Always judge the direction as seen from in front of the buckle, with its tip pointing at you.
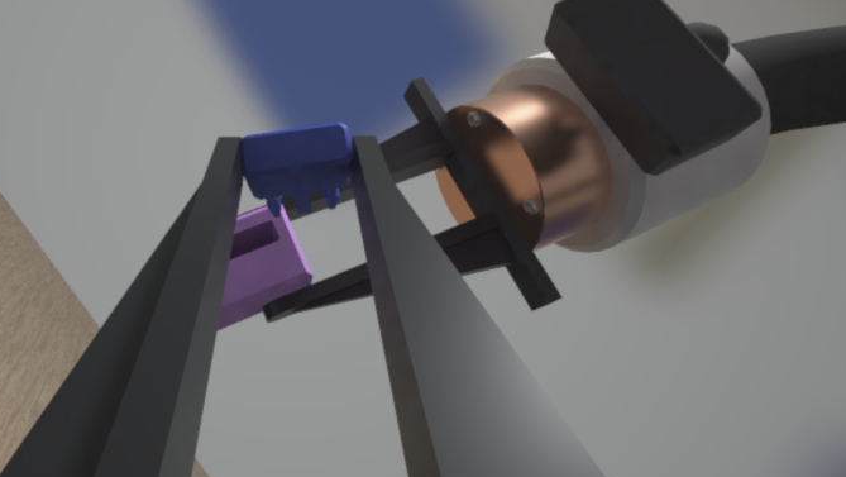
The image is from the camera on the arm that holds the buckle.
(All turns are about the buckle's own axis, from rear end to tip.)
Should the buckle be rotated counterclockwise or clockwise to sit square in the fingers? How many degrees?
7° counterclockwise
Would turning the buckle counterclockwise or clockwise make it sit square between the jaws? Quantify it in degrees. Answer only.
7° counterclockwise
